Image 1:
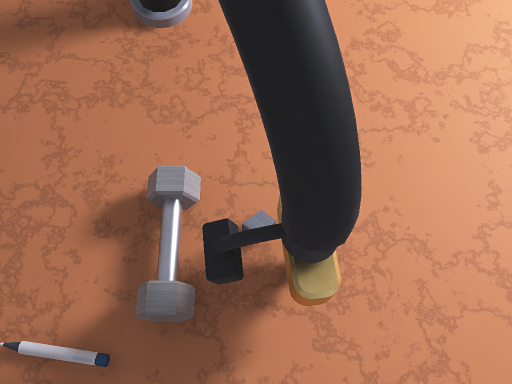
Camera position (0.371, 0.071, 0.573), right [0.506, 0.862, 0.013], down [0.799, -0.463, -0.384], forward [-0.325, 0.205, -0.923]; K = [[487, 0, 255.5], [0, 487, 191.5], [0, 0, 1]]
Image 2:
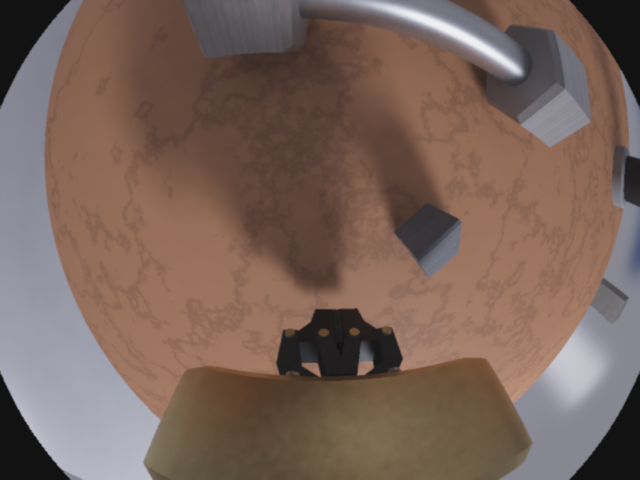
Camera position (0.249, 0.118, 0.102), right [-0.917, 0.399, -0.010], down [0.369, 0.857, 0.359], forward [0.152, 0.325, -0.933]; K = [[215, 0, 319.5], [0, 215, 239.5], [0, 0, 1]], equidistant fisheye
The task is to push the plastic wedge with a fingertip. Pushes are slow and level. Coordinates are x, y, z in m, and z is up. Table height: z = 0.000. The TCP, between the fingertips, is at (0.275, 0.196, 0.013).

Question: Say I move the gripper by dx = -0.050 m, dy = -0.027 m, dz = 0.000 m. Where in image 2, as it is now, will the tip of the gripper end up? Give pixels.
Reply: (412, 244)

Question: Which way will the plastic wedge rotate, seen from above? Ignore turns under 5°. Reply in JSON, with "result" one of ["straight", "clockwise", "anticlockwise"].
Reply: {"result": "clockwise"}
